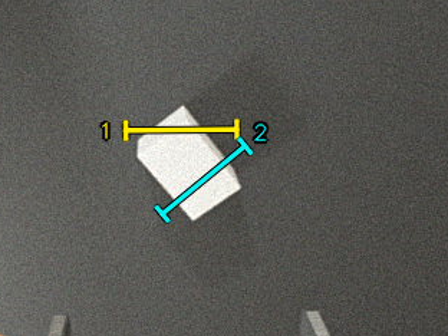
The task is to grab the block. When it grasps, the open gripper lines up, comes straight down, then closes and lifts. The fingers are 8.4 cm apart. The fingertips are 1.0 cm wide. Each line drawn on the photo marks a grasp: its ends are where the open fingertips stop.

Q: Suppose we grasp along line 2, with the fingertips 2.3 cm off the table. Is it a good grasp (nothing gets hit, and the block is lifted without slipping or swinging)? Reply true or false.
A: true
